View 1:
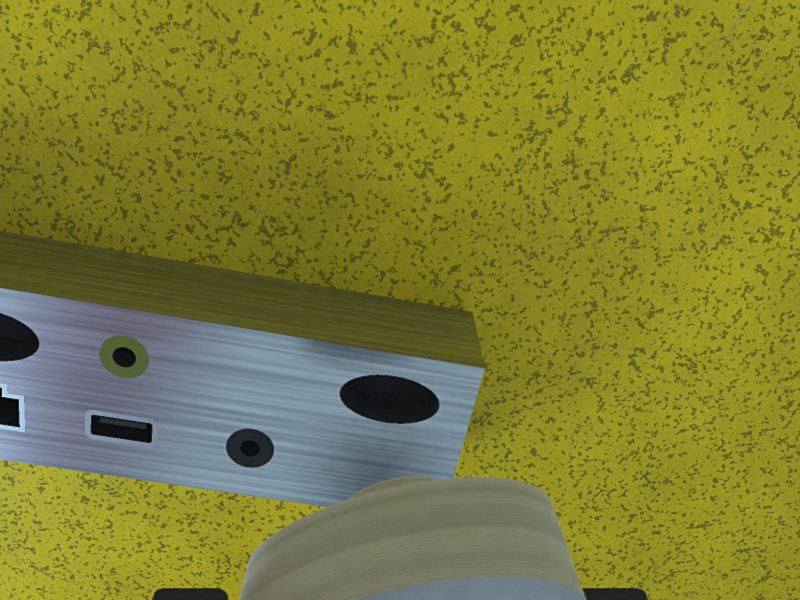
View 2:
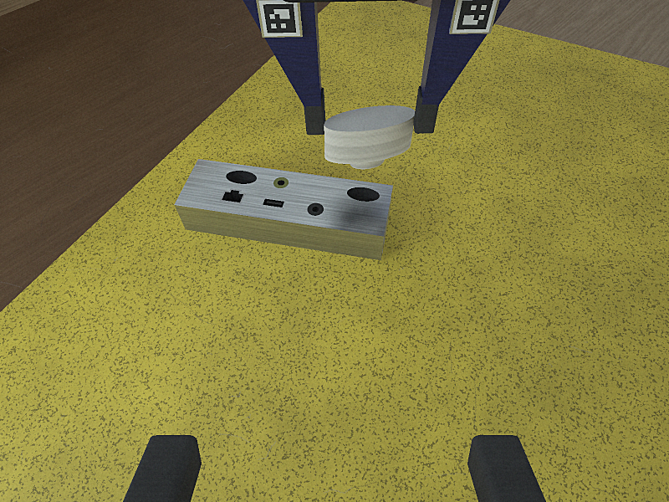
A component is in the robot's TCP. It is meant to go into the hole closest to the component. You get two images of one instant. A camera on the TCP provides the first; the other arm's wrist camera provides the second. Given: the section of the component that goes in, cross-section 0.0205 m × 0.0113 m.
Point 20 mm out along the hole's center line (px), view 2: (364, 171)
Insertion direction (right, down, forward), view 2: [0.02, 0.57, 0.82]
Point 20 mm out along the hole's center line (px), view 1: (389, 461)
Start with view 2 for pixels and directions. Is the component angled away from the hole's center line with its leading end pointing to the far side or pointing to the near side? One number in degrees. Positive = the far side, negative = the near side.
-4
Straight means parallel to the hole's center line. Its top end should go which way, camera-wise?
Toward the camera.
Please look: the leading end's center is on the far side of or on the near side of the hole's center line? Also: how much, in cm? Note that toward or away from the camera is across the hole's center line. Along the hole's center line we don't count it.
Near side, 0.2 cm
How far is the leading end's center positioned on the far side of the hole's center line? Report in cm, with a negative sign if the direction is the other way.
-0.2
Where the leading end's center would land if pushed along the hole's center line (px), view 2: (365, 196)
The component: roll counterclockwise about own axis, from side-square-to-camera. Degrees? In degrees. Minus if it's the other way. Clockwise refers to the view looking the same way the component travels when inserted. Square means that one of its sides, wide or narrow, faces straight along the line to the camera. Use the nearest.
20
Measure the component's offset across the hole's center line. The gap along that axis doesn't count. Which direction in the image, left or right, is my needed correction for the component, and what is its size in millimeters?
Left, 1 mm
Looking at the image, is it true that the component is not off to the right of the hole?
No
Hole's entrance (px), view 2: (363, 194)
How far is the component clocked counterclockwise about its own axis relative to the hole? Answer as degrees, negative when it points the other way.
26
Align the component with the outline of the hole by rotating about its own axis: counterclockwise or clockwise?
Clockwise
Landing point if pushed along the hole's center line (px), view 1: (396, 407)
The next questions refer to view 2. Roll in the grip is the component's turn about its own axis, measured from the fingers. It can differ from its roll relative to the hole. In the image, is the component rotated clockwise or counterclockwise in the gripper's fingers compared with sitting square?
counterclockwise
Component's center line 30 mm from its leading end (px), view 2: (370, 118)
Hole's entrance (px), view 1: (389, 399)
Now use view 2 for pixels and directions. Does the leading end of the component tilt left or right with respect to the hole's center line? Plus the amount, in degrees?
Left, 1°
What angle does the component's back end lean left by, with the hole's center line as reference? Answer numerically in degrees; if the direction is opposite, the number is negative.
-1
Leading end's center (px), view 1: (396, 505)
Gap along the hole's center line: 2.9 cm
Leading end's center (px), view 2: (367, 162)
